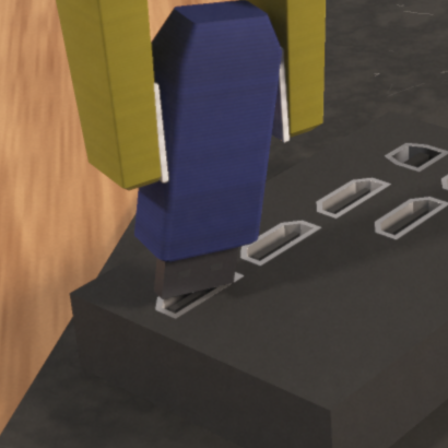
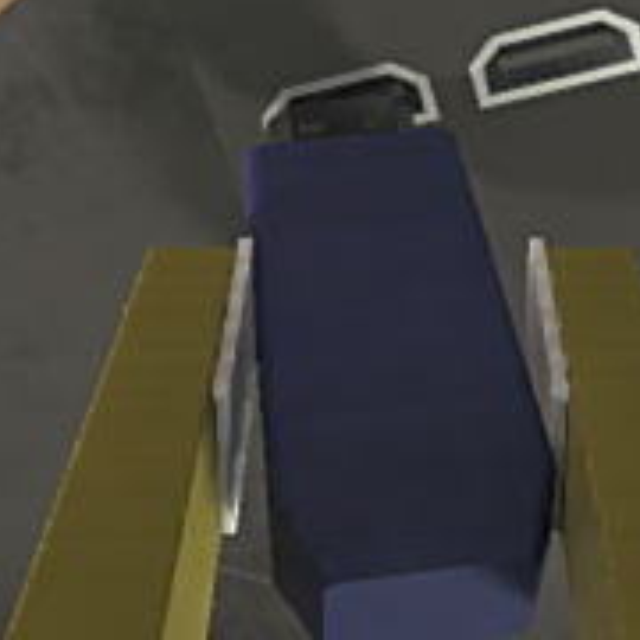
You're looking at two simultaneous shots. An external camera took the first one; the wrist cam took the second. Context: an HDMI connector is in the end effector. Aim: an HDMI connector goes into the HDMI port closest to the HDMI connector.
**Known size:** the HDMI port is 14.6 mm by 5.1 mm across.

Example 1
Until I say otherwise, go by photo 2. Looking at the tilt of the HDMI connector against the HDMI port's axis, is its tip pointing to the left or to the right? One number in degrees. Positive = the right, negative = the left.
-9

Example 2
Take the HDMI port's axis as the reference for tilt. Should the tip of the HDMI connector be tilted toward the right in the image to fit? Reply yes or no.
yes

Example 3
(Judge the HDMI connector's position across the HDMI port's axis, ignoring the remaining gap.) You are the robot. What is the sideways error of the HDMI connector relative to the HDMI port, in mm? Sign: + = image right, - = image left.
-1 mm

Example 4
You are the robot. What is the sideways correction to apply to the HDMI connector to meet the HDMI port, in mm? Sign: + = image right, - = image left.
+1 mm

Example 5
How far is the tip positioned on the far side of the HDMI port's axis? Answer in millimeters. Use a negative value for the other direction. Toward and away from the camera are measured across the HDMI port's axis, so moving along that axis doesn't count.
0

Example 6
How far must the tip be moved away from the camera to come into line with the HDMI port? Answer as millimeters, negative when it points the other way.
0

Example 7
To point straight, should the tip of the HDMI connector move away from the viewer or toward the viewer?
away

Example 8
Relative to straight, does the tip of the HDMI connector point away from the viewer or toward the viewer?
toward

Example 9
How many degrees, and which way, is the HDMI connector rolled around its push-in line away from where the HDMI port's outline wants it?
16° clockwise.

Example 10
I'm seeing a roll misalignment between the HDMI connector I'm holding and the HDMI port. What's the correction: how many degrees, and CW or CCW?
16° CCW
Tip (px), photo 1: (191, 285)
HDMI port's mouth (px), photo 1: (195, 290)
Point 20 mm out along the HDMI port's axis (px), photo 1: (184, 186)
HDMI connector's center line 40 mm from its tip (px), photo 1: (214, 68)
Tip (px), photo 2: (339, 117)
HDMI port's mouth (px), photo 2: (347, 107)
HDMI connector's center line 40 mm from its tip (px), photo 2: (405, 476)
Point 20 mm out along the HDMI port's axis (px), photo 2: (339, 237)
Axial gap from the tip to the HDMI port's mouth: 1 mm
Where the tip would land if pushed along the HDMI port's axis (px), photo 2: (339, 109)
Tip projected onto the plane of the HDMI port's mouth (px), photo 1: (192, 292)

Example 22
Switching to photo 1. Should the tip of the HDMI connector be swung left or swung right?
It should be swung right.

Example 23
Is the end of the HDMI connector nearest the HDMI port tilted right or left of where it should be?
left
